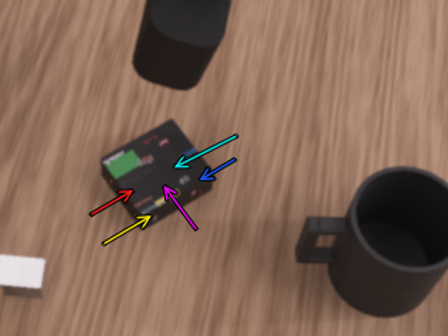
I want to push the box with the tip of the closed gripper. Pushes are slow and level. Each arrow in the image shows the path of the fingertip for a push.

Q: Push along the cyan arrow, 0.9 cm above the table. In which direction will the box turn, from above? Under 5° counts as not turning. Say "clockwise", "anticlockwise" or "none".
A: none
